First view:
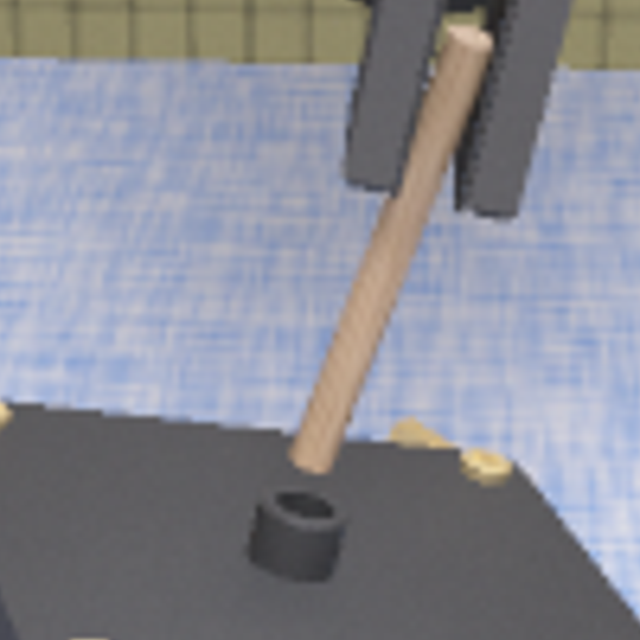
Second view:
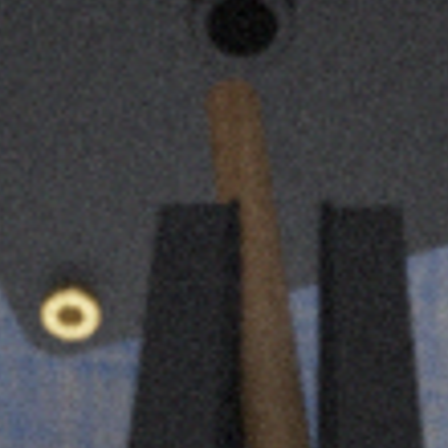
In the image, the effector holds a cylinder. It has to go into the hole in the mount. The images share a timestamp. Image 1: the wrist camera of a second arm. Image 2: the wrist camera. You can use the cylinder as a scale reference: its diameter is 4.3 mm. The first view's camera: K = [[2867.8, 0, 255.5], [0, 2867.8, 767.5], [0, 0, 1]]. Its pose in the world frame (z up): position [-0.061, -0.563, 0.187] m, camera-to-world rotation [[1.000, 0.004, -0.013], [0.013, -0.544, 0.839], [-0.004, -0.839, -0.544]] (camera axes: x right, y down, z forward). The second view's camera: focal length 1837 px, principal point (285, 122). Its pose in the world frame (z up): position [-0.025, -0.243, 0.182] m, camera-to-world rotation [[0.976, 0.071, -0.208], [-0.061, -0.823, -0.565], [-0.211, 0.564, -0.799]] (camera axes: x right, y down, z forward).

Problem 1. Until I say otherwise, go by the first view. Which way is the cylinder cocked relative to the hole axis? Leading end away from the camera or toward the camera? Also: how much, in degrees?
Away, 7 deg

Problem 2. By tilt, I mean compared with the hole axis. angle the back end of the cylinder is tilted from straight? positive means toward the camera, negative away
+7°

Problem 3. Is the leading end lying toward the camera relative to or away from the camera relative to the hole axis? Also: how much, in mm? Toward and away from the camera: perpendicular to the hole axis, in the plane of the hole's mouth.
Toward, 3.5 mm

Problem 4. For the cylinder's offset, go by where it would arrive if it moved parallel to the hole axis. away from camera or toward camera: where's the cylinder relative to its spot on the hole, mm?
toward camera, 3.5 mm

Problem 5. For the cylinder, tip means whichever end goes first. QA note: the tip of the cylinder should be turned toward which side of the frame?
Right
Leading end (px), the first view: (311, 459)
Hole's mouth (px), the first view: (305, 505)
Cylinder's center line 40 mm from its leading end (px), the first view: (458, 74)
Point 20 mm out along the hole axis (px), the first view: (356, 310)
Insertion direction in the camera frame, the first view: [-0.23, 0.85, 0.47]
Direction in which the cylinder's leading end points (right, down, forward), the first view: [-0.30, 0.76, 0.58]
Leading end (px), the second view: (232, 101)
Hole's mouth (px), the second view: (242, 26)
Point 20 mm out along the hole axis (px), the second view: (241, 155)
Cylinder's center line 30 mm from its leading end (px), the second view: (269, 374)
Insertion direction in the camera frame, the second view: [-0.02, -0.51, 0.86]
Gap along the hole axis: 6.1 mm
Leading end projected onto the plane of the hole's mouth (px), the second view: (233, 64)
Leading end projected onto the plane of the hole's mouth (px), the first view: (295, 517)

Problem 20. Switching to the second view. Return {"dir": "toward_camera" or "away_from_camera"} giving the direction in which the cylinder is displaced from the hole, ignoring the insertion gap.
{"dir": "away_from_camera"}

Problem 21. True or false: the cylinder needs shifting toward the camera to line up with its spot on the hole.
True
